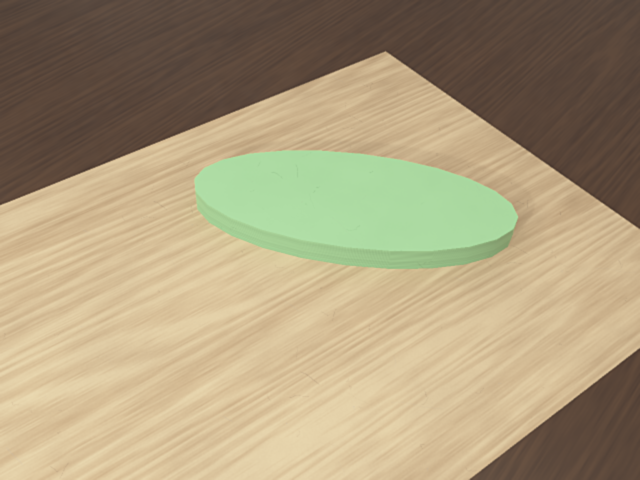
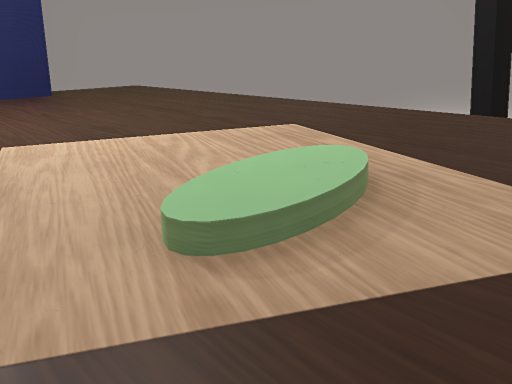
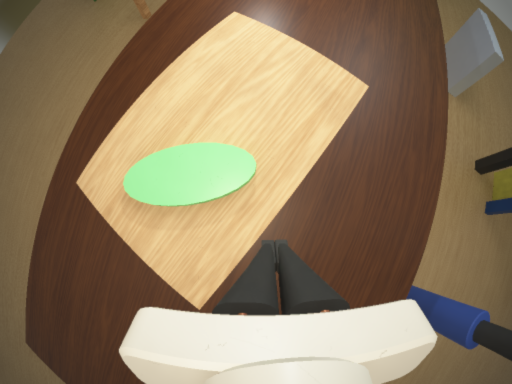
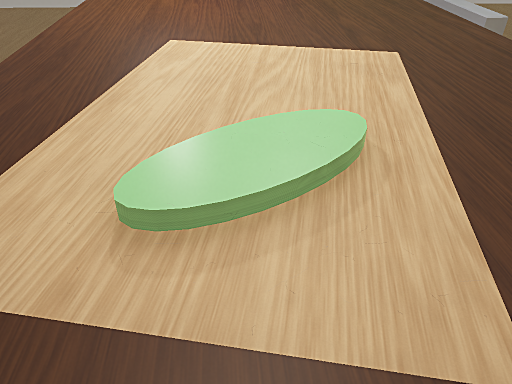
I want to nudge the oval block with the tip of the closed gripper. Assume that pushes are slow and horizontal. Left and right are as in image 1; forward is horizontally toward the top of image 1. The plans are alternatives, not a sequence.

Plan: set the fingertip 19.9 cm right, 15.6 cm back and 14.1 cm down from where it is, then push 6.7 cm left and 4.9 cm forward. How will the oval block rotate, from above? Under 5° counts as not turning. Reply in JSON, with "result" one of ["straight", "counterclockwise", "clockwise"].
{"result": "counterclockwise"}

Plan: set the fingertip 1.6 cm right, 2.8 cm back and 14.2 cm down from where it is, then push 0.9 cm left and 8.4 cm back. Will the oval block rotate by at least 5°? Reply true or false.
true

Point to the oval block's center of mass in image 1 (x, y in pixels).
(353, 206)

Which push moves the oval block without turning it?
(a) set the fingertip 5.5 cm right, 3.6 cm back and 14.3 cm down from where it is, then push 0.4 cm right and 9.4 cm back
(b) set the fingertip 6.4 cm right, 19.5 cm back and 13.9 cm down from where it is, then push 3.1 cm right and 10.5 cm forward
(b)

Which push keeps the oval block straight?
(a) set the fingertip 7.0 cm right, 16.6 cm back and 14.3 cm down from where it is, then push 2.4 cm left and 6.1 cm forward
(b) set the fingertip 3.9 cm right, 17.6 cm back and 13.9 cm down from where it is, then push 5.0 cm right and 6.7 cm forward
(b)

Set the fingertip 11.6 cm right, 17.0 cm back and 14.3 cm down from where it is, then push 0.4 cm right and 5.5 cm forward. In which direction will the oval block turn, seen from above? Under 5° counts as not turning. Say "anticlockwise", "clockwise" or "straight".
anticlockwise

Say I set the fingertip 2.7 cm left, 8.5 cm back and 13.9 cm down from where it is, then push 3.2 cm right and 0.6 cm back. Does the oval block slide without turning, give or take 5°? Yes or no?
Yes

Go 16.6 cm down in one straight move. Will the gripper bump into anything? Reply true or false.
true
